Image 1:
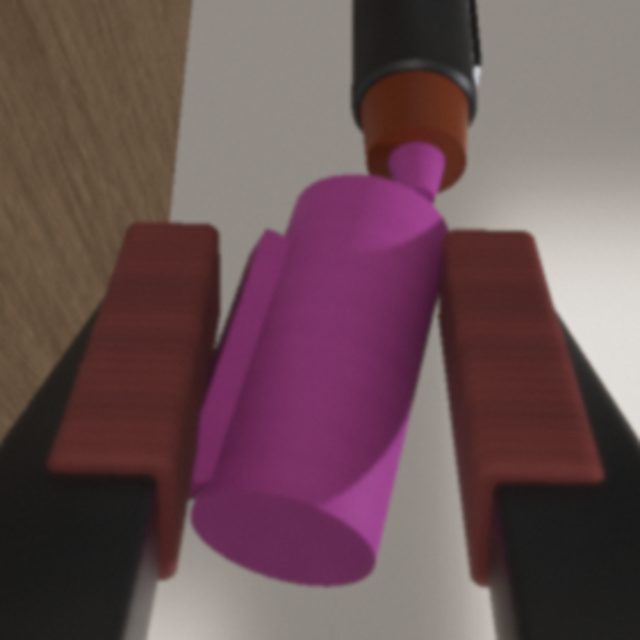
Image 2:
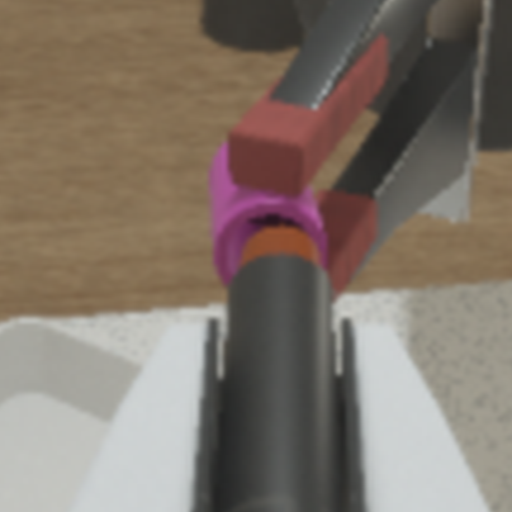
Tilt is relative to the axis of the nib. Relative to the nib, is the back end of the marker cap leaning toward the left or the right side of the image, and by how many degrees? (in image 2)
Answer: Toward the left side, 4 degrees

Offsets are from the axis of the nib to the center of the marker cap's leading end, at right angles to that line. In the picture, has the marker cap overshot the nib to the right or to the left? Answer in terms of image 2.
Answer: It has overshot to the left.

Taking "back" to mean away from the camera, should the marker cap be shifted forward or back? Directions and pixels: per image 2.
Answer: forward

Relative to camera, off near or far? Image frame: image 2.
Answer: Far

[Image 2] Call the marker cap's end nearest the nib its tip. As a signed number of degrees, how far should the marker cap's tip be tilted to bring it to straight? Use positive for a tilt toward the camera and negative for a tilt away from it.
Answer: -13°
